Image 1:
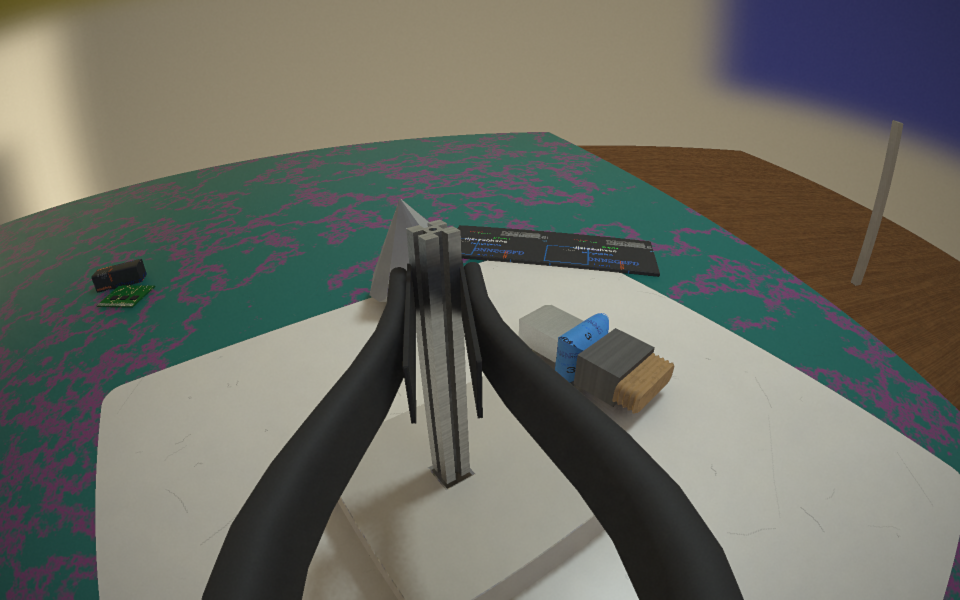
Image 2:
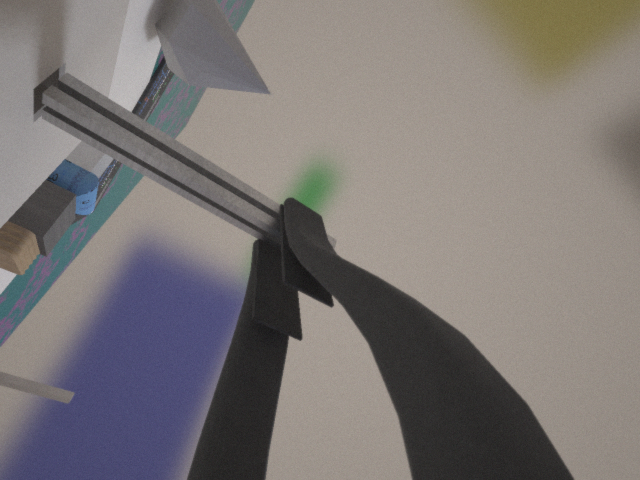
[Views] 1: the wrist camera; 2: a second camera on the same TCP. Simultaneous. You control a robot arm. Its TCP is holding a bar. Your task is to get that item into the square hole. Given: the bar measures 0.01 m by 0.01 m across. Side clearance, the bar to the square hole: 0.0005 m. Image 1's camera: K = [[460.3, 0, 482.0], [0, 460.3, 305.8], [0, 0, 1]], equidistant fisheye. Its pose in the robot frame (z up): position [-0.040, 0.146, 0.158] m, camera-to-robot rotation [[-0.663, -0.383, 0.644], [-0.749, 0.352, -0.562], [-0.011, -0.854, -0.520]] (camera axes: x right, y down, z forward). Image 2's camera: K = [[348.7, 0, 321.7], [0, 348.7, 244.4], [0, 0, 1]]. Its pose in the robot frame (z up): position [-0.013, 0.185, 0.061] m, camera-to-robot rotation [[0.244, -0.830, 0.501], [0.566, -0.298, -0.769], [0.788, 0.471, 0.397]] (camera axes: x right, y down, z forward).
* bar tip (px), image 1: (451, 469)
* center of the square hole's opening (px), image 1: (451, 471)
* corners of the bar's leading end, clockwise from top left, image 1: (432, 466), (455, 455), (470, 471), (447, 484)
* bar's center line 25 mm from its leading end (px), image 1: (447, 422)
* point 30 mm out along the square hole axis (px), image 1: (446, 414)
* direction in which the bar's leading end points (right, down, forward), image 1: [0.01, 0.85, 0.52]
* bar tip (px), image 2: (54, 95)
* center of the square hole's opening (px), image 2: (49, 92)
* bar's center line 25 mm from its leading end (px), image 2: (146, 150)
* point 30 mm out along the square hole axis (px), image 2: (159, 157)
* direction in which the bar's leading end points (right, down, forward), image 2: [-0.79, -0.47, -0.40]
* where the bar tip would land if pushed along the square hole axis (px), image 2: (49, 92)
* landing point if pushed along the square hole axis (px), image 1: (451, 471)
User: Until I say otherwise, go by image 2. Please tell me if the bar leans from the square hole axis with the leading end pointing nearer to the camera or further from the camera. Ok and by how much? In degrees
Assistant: 0°
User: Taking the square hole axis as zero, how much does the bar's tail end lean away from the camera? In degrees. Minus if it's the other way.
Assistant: 0
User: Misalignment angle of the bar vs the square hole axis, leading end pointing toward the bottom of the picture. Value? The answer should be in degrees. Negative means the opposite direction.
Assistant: 0
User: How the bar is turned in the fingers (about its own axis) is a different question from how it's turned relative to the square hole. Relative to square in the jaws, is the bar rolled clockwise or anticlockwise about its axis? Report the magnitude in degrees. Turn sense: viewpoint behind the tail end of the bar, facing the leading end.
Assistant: 29° anticlockwise
